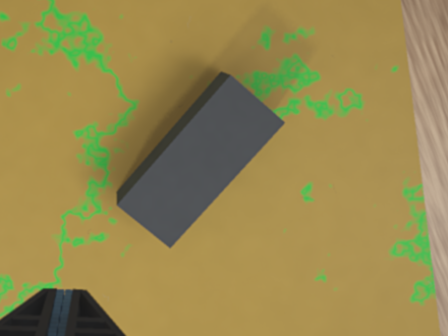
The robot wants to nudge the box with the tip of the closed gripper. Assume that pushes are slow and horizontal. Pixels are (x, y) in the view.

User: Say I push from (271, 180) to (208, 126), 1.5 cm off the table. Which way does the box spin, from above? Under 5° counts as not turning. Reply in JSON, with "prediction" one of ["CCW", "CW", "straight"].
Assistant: {"prediction": "CCW"}
